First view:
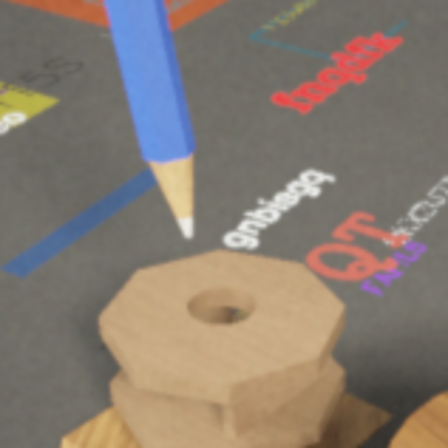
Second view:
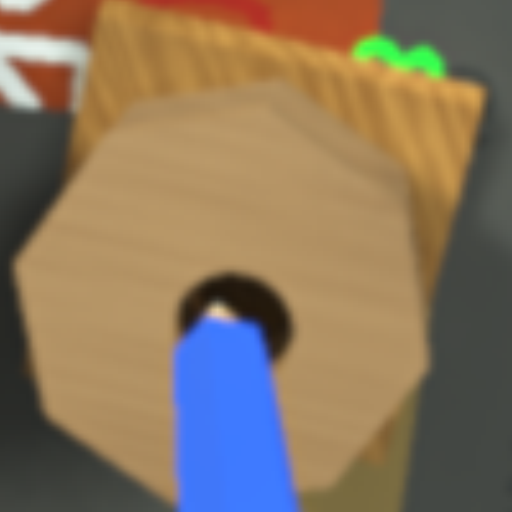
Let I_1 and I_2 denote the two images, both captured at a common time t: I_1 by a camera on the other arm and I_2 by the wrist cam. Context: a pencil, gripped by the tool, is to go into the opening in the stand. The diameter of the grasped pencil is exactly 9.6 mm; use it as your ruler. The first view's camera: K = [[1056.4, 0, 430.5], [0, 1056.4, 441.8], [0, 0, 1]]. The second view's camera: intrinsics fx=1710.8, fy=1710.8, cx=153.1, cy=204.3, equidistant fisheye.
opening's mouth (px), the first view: (222, 305)
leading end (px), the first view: (189, 235)
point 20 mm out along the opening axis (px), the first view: (215, 220)
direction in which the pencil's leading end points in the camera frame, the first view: [0.07, 0.79, 0.60]
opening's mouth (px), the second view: (233, 330)
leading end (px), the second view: (216, 310)
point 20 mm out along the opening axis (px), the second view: (214, 388)
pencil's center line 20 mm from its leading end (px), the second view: (223, 373)
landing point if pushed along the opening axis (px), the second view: (236, 256)
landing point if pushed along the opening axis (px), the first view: (197, 327)
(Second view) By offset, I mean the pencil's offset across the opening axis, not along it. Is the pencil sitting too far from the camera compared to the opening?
No
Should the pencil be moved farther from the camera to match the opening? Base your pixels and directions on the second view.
Yes
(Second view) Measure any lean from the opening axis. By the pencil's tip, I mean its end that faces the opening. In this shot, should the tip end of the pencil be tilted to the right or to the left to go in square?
It should be tilted to the right.
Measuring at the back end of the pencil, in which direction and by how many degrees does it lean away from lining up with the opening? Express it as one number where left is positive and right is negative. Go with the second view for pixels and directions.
-8°
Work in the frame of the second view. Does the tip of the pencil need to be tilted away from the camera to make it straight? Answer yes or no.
no
